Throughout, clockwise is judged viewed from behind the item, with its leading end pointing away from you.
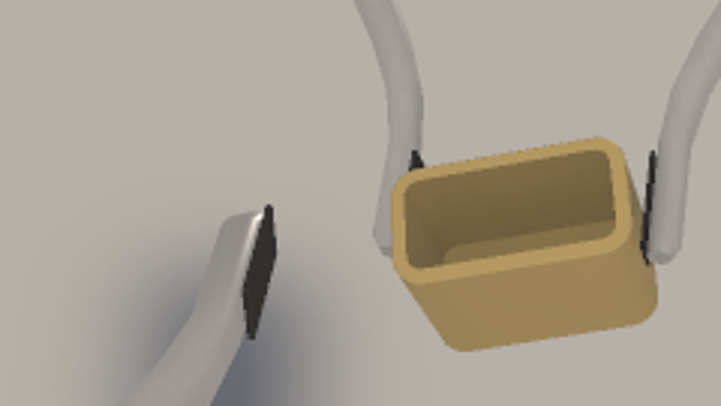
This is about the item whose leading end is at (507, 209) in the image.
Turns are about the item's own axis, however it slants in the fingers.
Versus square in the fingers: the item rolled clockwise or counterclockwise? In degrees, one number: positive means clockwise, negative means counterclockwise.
11

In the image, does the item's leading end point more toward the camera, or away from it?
toward
